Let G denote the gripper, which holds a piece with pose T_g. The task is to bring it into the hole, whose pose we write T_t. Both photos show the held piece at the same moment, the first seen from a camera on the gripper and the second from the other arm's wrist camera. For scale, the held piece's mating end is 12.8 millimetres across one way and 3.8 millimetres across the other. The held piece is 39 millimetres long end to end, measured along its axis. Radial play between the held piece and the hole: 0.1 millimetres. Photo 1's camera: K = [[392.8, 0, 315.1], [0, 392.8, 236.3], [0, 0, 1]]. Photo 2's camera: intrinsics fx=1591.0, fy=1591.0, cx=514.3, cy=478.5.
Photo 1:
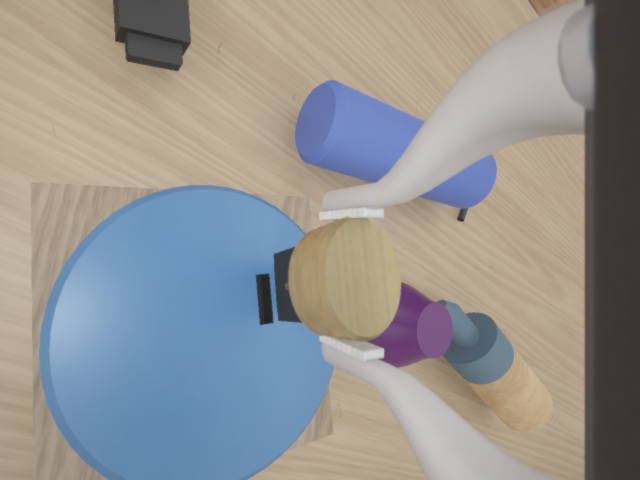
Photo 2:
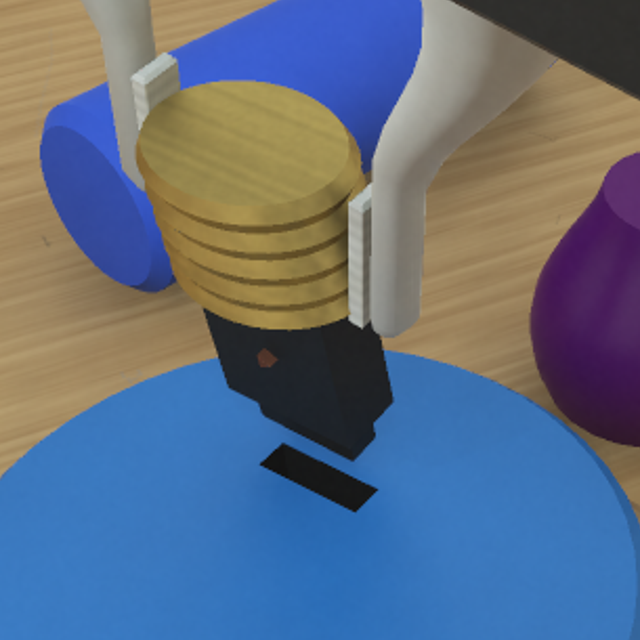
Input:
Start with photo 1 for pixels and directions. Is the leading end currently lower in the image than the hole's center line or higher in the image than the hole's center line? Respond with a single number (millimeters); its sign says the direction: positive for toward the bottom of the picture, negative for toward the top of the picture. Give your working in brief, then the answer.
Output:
Leading end at [281, 287], hole at [264, 298]
Gap along the axis ≈ 2.8 mm
Pushed straight in, it lands at [276, 287]
Its miss has a component of 9.9 px toward the top of the picture
Scale that way ≈ 3.8 px/mm
Offset = 9.9 / 3.8 = 2.6 mm
=> -2.6
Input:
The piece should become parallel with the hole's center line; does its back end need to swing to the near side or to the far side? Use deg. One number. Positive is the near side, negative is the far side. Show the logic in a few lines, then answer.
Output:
If it were straight, the piece would be seen about 29° from end-on
It's seen about 22° from end-on
Its back end leans 29 - 22 = 7° to the near side, so its leading end points to the far side
=> -7
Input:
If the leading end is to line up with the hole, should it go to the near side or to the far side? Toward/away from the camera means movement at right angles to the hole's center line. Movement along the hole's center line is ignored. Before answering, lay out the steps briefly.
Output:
Photo 1: leading end at [281, 287], hole at [264, 298]
Photo 2: leading end at [319, 428], hole at [318, 477]
Let g be the gap along the axis, d the offset away from photo 1's camera, and s the offset downward in photo 1
s ≈ -2.6 mm
In photo 1 it looks 4.6 mm out along the axis: 0.45 g + 0.89 d + 0.02 s = 4.6
In photo 2 it looks 5.2 mm out along the axis: 0.71 g + 0.51 d - 0.49 s = 5.2
Solving: g = 2.8 mm, d = 3.8 mm
=> Near side
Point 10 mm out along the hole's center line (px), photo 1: [283, 297]
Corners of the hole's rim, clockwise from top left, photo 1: [255, 274], [269, 273], [273, 323], [259, 325]
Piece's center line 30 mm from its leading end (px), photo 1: [338, 279]
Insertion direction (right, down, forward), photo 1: [-0.55, 0.17, 0.82]
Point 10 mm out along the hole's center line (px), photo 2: [309, 408]
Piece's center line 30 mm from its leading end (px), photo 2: [264, 220]
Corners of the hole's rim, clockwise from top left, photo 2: [258, 464], [282, 442], [378, 489], [355, 513]
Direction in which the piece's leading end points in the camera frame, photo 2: [0.07, 0.62, 0.78]
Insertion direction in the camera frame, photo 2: [0.01, 0.70, 0.71]
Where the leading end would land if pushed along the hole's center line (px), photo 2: [321, 446]
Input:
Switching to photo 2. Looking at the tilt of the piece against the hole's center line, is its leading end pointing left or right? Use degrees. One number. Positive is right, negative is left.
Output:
5
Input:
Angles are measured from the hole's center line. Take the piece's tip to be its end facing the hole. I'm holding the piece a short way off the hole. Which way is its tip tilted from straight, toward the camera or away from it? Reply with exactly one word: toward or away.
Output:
away
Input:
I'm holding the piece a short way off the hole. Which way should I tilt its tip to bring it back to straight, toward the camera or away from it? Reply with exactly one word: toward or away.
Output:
toward
